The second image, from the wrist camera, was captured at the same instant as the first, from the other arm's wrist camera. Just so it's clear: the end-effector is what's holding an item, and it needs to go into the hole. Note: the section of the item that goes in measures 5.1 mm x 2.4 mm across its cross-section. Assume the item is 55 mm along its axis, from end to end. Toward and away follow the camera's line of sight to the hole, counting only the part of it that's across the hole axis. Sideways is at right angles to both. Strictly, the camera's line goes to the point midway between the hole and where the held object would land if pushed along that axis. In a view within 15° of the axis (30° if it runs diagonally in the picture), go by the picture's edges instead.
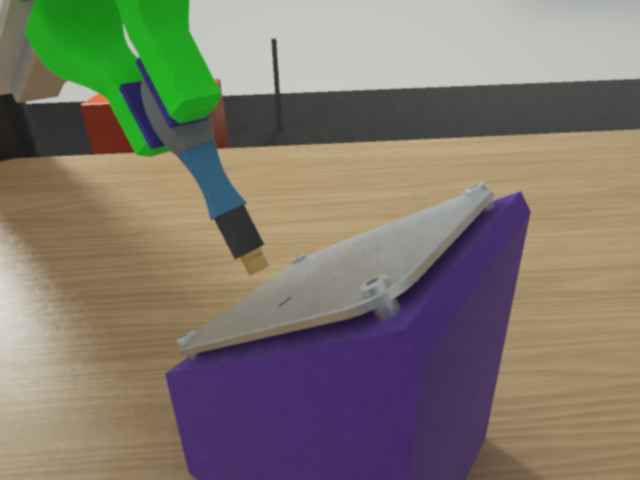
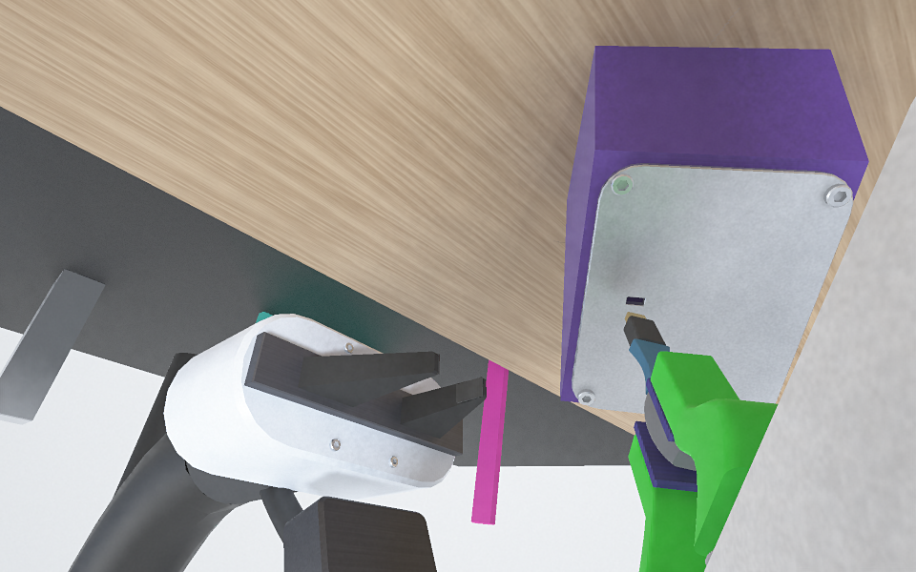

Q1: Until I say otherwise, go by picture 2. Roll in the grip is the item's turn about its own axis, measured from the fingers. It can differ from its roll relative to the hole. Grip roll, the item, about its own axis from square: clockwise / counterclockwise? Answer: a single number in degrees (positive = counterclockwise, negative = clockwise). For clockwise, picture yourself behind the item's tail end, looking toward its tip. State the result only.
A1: -9
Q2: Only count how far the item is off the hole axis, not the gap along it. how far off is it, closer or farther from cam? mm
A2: closer, 1 mm
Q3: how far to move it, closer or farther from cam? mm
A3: farther, 1 mm
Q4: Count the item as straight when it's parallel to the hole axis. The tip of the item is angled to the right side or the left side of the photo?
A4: It is angled to the left side.
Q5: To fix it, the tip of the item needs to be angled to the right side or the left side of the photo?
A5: It needs to be angled to the right side.
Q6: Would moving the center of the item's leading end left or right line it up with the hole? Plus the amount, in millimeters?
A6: 2 mm right
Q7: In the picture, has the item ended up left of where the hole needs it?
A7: Yes
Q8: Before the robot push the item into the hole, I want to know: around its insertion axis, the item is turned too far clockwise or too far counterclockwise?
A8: Too far clockwise
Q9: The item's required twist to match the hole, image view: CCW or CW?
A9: CCW
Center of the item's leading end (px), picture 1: [259, 271]
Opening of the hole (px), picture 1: [284, 301]
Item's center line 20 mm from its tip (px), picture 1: [223, 200]
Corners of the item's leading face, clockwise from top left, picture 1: [249, 276], [265, 267], [269, 265], [253, 274]
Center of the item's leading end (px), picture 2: [634, 316]
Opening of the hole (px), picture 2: [635, 301]
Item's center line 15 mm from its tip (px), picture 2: [647, 345]
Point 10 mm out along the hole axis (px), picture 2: [641, 318]
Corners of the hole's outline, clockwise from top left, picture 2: [627, 297], [645, 298], [643, 305], [625, 304]
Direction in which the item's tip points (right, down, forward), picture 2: [0.09, -0.44, 0.89]
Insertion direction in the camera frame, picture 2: [0.15, -0.46, 0.88]
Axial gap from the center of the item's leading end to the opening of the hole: 10 mm
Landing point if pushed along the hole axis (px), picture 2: [629, 299]
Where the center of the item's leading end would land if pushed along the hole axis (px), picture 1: [278, 305]
